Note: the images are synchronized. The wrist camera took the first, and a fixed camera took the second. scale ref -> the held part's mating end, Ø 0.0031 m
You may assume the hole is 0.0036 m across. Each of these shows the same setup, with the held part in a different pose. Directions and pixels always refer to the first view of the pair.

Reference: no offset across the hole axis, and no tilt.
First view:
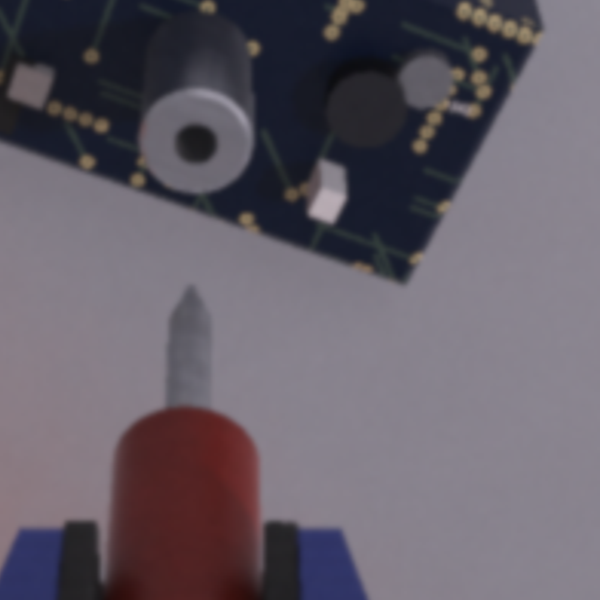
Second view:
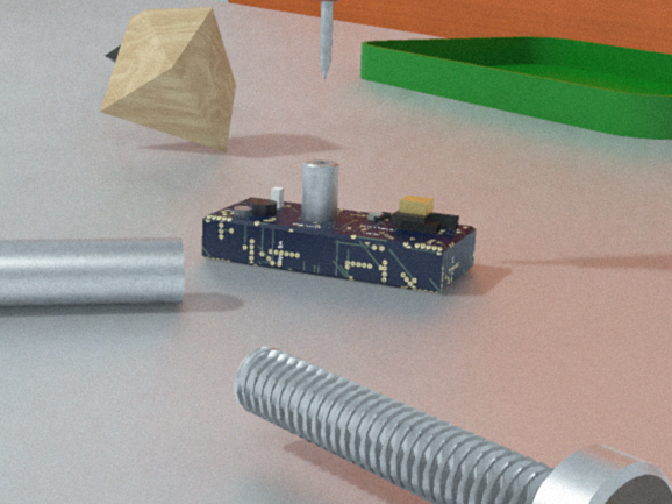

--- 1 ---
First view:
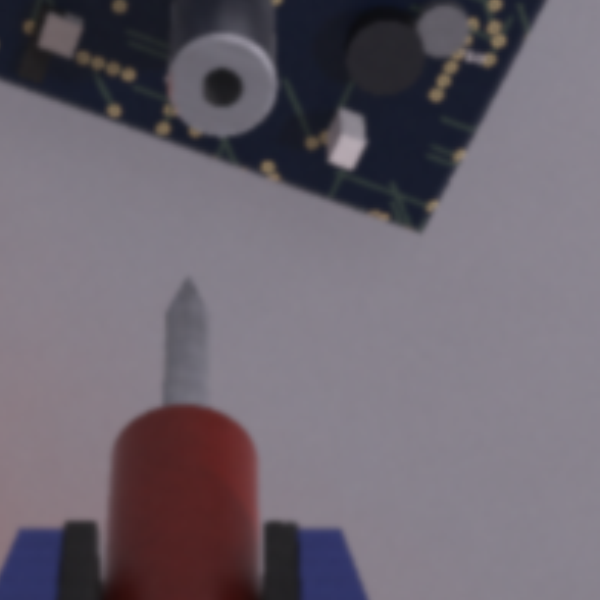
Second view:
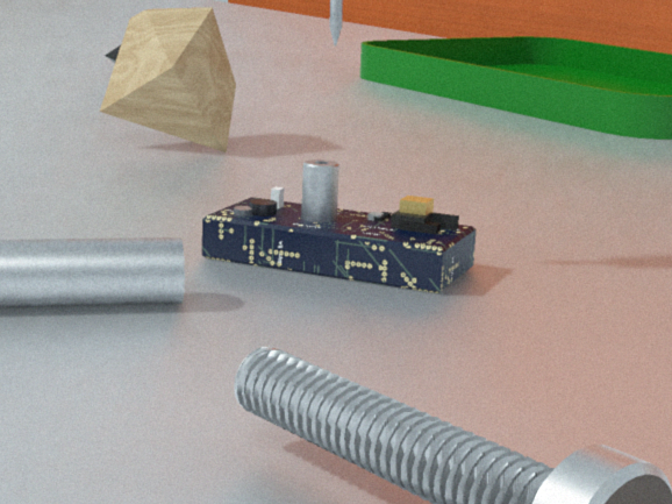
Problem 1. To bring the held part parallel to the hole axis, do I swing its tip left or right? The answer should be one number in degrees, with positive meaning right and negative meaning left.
0
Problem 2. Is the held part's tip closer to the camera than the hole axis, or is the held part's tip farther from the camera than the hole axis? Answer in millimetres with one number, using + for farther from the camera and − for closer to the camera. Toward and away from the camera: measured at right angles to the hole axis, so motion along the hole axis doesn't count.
0.2
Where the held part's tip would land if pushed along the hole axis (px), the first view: [194, 88]
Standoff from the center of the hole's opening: 29.3 mm

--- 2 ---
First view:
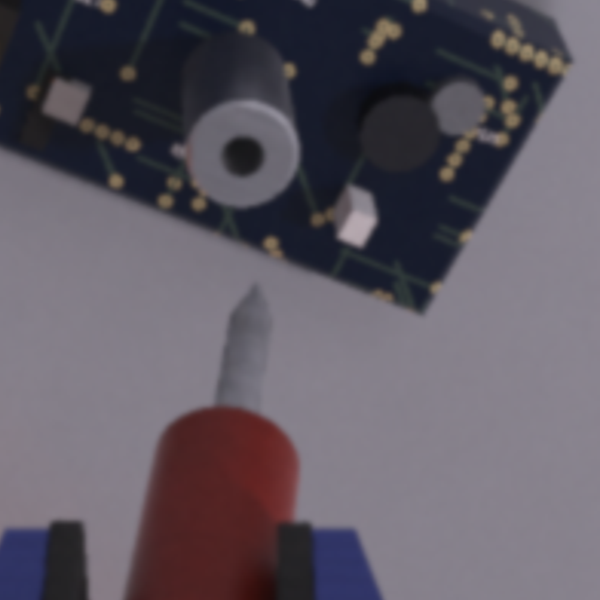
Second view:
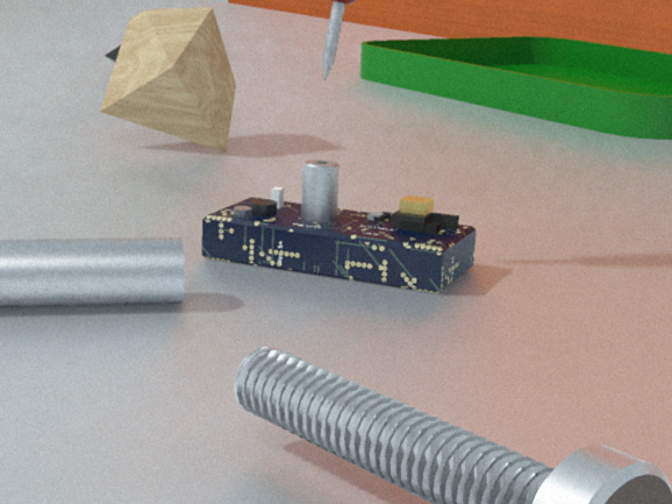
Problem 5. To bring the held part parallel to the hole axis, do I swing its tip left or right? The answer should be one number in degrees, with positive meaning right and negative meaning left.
-9
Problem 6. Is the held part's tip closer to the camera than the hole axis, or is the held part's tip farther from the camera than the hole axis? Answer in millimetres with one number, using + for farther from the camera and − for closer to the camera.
0.1
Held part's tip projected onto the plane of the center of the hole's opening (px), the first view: [242, 157]
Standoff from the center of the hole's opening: 20.8 mm

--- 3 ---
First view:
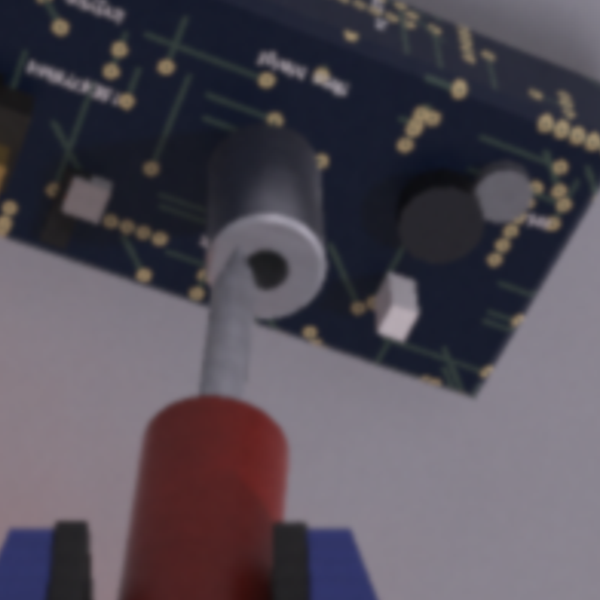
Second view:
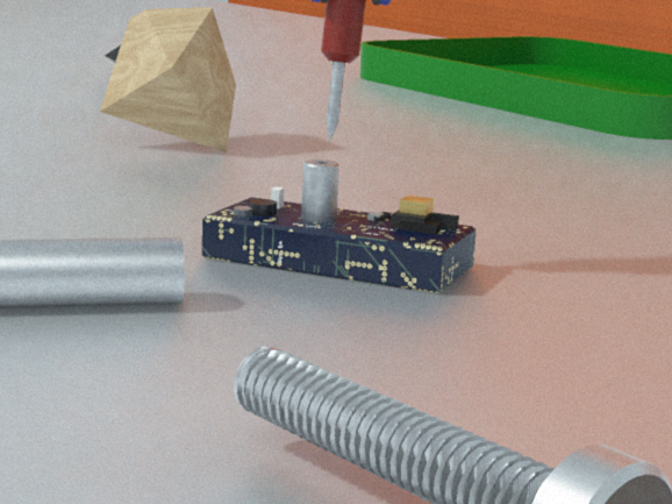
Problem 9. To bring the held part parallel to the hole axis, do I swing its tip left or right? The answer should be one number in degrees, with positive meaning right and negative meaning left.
-4
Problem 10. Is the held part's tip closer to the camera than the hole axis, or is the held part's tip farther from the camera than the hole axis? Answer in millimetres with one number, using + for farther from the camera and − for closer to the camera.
-6.1
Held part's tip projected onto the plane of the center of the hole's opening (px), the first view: [239, 199]
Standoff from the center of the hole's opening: 6.9 mm
